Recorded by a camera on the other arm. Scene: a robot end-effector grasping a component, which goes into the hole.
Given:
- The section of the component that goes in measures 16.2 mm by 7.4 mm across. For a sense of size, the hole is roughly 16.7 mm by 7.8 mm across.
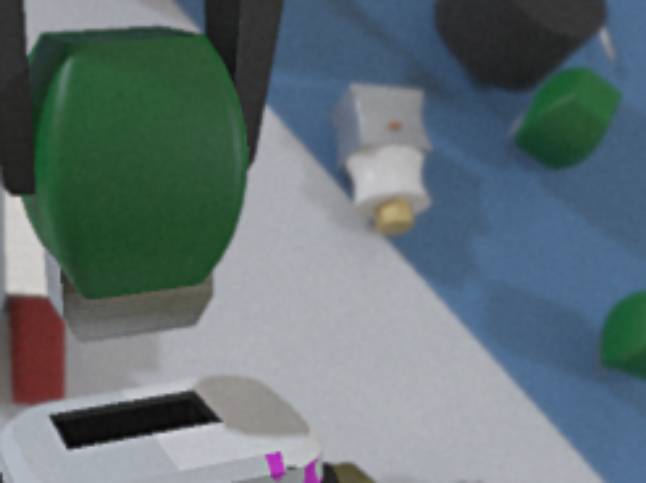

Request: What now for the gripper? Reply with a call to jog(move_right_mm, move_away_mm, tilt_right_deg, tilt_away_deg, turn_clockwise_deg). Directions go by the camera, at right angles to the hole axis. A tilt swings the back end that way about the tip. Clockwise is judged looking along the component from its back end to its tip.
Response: jog(0.0, 0.0, 0, 0, 0)
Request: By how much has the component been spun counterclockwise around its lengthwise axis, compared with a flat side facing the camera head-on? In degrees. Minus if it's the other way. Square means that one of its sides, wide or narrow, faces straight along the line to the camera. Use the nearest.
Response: +17
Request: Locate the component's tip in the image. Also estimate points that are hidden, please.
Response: (130, 325)
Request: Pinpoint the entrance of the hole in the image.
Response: (134, 418)
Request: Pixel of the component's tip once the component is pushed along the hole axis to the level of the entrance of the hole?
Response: (134, 418)
